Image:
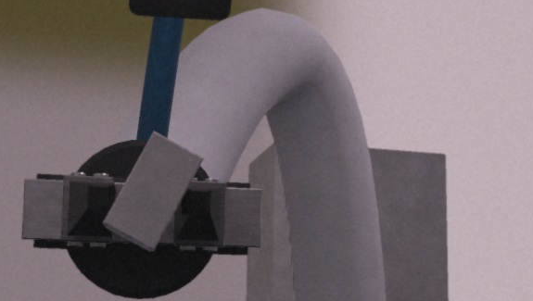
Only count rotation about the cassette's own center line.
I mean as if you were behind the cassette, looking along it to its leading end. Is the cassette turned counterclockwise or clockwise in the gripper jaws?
counterclockwise
